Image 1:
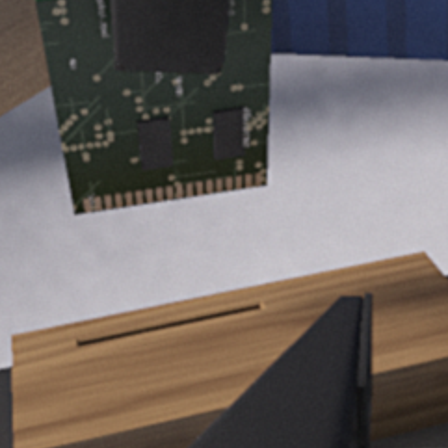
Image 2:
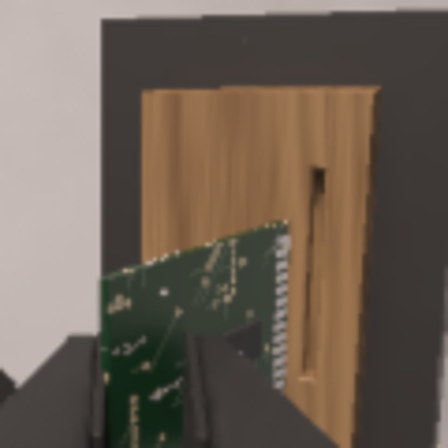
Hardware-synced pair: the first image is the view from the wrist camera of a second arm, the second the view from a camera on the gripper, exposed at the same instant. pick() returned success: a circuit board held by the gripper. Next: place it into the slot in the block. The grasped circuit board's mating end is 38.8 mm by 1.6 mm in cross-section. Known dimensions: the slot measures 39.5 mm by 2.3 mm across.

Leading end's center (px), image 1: [172, 198]
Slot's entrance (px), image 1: [171, 323]
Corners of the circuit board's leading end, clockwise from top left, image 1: [73, 210], [265, 181], [267, 186], [74, 216]
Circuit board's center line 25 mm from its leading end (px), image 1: [164, 96]
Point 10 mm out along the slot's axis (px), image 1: [164, 283]
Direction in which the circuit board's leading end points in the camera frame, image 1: [-0.06, 0.66, 0.75]
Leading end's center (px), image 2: [282, 337]
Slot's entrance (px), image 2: [312, 276]
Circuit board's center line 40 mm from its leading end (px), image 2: [137, 406]
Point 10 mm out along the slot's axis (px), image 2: [304, 287]
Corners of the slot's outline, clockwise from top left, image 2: [311, 169], [324, 170], [313, 379], [301, 377]
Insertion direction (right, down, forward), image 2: [0.38, -0.24, 0.89]
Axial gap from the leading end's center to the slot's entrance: 28.9 mm
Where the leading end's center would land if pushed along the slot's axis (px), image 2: [309, 299]
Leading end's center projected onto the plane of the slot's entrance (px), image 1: [192, 319]
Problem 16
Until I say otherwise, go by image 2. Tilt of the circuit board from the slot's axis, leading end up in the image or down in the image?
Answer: Up
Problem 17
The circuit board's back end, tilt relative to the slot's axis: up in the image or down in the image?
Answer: Down
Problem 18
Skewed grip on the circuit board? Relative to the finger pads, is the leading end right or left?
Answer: Right
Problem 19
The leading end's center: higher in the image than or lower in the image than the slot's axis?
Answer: Lower
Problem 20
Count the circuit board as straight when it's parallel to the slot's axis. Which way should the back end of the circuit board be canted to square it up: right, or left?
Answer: It should be canted right.
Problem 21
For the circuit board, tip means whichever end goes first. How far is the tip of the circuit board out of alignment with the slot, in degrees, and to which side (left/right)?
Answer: 18.8 degrees, right
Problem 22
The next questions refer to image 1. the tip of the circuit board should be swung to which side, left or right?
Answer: right
